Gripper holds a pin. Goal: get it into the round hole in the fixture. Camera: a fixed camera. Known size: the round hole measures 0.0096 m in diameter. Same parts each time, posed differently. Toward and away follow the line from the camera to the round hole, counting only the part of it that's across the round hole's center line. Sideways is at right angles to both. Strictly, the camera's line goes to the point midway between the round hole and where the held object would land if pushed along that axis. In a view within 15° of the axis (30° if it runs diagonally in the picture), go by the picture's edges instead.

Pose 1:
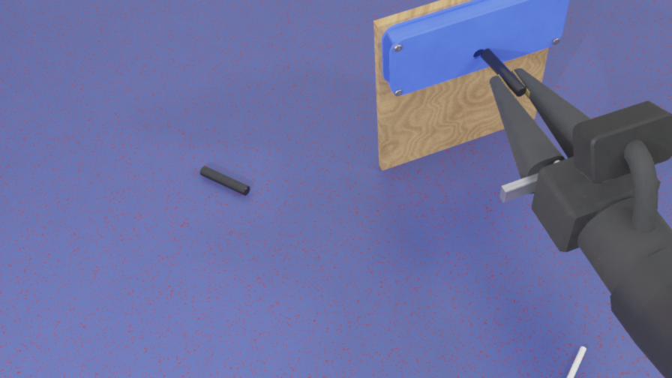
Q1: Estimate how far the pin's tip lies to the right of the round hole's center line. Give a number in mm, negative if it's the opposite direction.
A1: 4.2
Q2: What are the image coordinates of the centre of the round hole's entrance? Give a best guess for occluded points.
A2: (479, 54)

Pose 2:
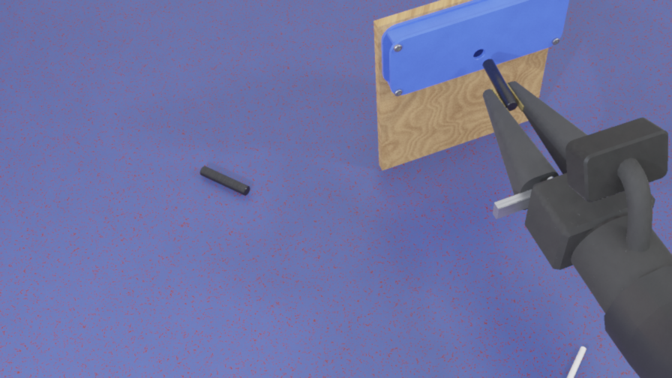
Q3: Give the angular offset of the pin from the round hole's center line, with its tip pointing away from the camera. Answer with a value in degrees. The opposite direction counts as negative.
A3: 4.8
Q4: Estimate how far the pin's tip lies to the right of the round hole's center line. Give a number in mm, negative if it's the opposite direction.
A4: 1.4
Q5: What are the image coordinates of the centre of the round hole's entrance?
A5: (479, 54)

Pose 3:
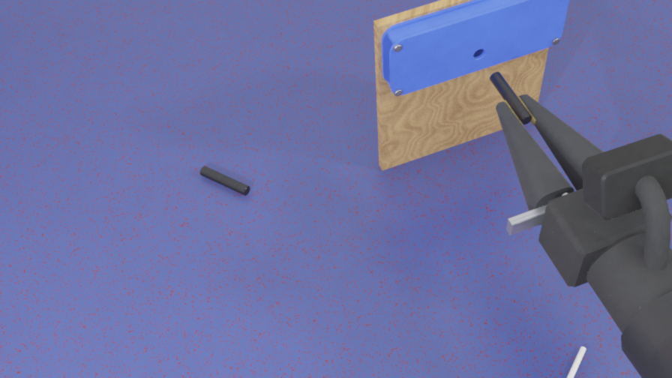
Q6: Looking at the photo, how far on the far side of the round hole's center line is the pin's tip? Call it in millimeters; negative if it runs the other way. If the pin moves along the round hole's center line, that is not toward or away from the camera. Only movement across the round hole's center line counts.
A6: 0.0
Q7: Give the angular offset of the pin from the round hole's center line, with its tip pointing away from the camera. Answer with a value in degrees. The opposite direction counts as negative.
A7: 0.0
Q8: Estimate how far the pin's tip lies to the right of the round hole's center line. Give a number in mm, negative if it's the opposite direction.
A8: 0.0
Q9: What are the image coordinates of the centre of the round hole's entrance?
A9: (479, 54)

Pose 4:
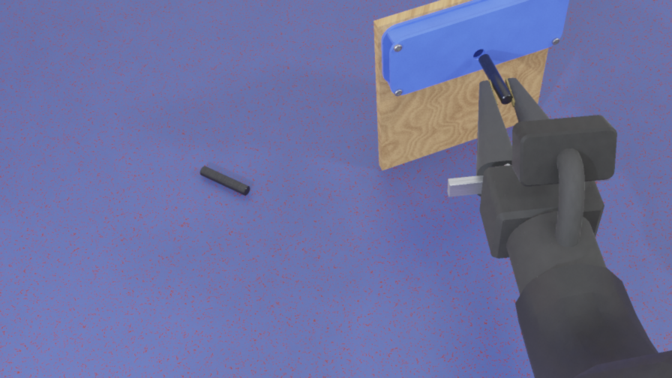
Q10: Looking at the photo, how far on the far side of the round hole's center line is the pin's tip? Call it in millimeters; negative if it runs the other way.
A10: -1.5
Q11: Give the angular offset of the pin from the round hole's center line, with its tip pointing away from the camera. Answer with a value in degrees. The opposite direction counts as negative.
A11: 7.1
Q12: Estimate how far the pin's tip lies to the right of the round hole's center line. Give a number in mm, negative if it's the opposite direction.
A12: 1.0
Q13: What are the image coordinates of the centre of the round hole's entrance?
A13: (479, 54)

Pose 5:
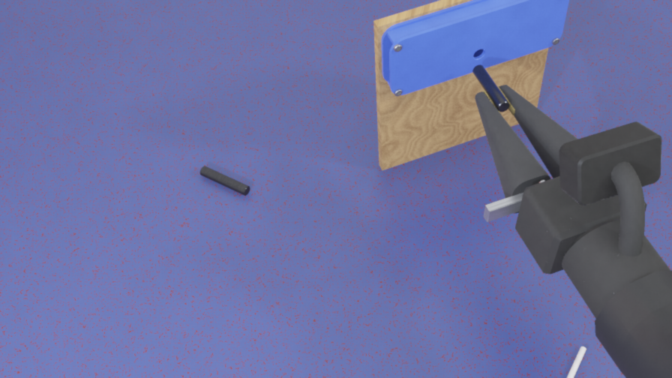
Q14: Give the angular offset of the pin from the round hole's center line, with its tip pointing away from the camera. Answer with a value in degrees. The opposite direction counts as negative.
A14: 10.0
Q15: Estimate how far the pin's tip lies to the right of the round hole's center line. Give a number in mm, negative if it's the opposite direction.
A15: -7.2
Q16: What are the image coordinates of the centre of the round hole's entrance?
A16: (479, 54)

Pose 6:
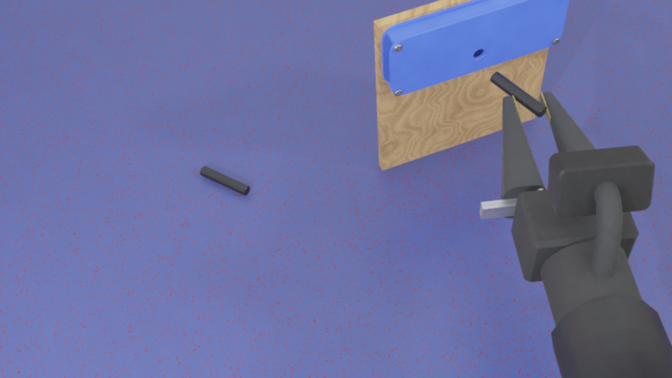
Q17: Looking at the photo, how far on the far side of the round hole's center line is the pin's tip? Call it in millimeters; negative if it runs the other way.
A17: 1.9
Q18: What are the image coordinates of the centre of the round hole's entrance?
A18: (479, 54)

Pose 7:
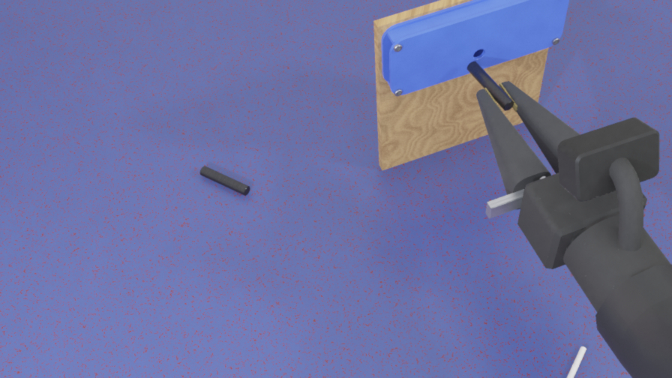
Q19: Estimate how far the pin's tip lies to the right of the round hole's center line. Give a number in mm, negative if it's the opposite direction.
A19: -9.5
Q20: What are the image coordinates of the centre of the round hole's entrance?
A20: (479, 54)

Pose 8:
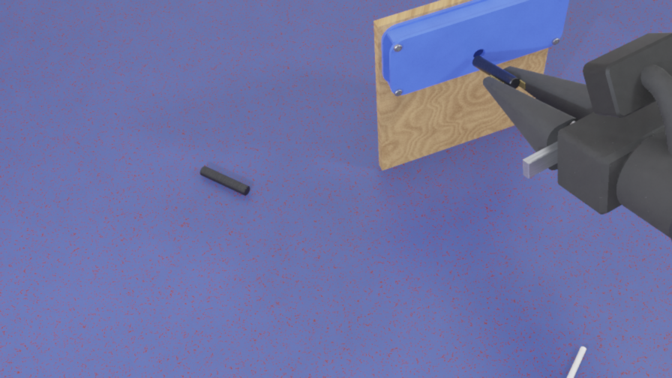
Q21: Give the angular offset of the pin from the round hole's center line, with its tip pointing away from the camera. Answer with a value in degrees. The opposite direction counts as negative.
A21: 13.4
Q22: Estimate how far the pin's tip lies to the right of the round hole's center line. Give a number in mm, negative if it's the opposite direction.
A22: -4.3
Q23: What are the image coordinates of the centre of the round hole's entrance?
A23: (479, 54)
